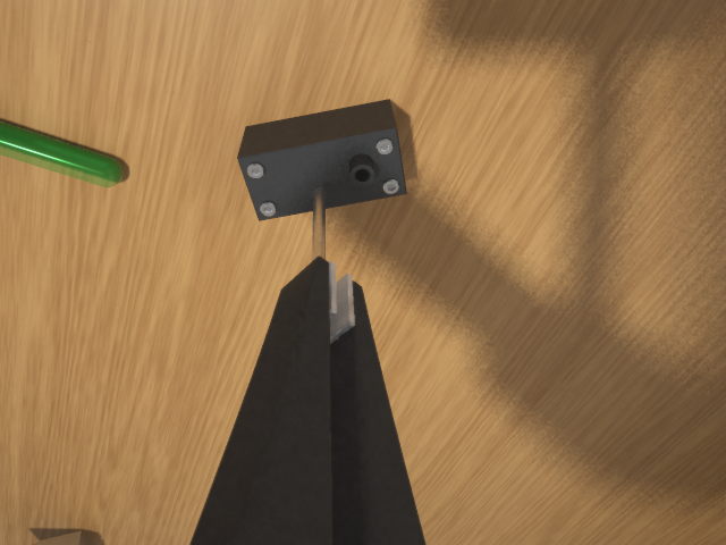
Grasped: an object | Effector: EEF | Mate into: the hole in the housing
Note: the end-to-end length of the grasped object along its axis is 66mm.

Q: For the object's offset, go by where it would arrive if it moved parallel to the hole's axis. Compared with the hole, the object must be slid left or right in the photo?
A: Right
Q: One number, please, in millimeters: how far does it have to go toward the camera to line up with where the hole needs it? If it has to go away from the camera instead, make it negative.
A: +5.1 mm
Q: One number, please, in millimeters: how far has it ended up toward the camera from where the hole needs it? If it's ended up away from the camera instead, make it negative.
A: -5.1 mm
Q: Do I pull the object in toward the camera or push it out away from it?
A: Pull it in toward the camera, 5.1 mm.
